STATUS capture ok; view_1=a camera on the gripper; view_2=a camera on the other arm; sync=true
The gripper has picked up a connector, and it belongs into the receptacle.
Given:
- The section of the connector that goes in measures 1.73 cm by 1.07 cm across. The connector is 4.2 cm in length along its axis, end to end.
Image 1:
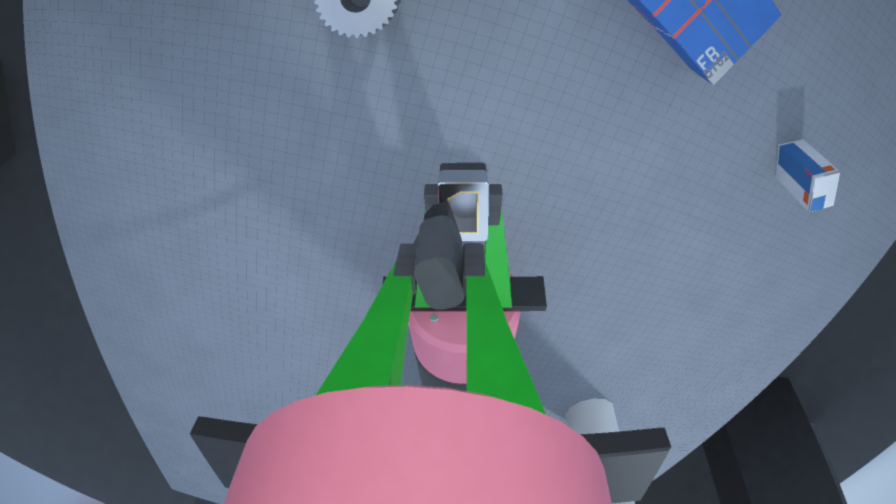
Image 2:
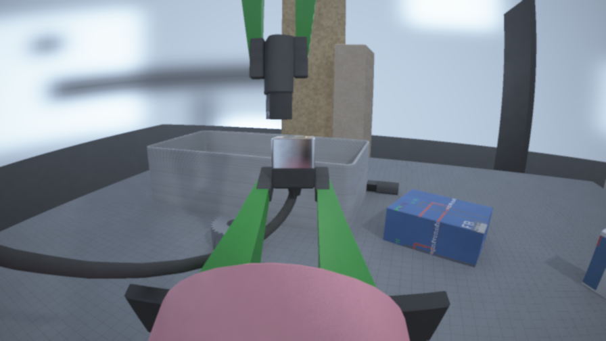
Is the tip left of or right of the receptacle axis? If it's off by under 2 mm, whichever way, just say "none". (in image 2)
Left
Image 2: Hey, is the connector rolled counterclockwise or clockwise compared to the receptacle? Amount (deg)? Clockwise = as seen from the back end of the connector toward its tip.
Counterclockwise, 17 degrees
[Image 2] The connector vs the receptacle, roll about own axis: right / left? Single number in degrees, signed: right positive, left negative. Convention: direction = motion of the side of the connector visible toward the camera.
17
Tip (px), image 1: (442, 223)
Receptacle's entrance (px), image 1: (463, 213)
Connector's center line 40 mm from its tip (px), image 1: (439, 281)
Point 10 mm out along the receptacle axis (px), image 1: (463, 224)
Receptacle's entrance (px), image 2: (294, 137)
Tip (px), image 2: (277, 119)
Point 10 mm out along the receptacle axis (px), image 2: (294, 117)
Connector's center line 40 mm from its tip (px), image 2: (279, 42)
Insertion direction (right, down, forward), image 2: [0.00, 0.99, 0.15]
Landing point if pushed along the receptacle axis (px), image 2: (278, 137)
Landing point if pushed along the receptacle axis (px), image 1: (443, 213)
